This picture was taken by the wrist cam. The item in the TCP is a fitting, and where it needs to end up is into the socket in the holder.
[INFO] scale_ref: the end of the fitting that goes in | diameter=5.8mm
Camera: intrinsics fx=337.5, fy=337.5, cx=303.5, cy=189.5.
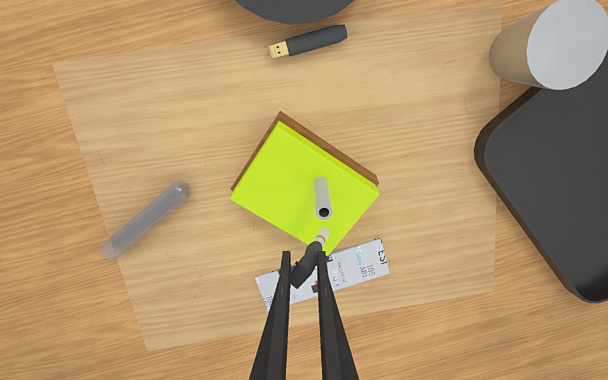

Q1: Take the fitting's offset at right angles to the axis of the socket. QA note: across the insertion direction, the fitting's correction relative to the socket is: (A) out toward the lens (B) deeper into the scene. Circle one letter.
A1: A
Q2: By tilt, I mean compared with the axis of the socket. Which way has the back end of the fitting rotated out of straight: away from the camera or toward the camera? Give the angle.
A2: Toward the camera, 3°
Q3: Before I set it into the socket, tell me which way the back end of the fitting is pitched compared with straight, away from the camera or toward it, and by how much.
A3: Toward the camera by 3°
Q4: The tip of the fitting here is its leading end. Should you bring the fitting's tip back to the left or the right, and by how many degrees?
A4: The left, 19°
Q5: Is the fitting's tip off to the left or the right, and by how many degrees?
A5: The right, 19°
